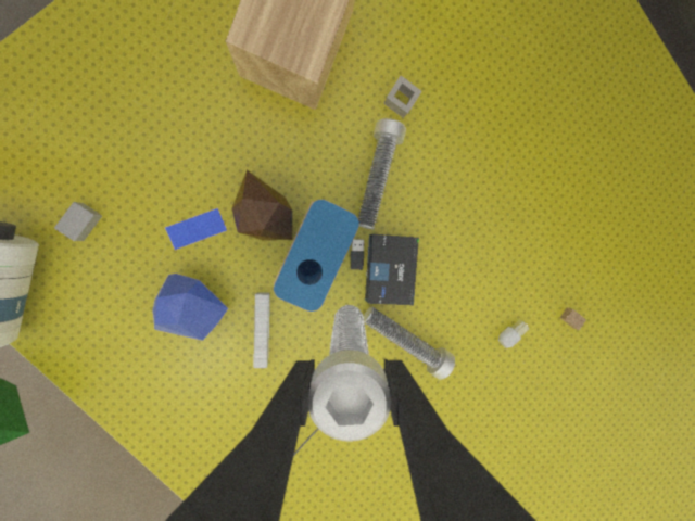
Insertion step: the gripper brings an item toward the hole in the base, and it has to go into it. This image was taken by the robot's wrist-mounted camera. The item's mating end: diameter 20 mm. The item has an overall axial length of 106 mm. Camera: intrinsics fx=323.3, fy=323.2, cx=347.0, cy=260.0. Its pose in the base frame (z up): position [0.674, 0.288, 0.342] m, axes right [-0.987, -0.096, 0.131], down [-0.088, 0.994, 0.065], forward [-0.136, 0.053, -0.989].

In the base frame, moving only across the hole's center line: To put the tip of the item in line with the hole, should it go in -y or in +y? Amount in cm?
-y, 2.54 cm

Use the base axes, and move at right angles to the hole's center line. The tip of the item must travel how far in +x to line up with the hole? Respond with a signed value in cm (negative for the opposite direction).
2.88

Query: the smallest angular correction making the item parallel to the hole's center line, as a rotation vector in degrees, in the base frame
[4, -7, 0]

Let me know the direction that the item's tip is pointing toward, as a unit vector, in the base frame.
[-0.13, -0.07, -0.99]

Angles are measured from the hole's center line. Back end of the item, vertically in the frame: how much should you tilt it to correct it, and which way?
3°, up

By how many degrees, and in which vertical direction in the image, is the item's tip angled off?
3° up

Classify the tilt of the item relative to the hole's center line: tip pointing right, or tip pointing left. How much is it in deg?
right, 8 degrees

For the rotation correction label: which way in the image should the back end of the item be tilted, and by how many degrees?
Right, 8°

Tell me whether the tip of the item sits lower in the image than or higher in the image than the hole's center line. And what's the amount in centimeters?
lower, 2.81 cm
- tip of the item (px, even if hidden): (348, 318)
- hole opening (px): (309, 272)
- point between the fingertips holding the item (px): (349, 369)
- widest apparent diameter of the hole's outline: 26 px
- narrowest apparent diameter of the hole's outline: 26 px
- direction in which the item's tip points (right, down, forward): [0.00, -0.12, 0.99]
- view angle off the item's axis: 17 degrees
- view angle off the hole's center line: 6 degrees

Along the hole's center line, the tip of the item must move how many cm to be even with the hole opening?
Hard to tell from nearly end-on: about 4.00 to 6.70 cm. A look from the side would settle it.
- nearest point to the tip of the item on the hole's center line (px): (310, 278)
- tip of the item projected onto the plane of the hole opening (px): (341, 305)
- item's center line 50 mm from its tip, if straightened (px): (361, 340)
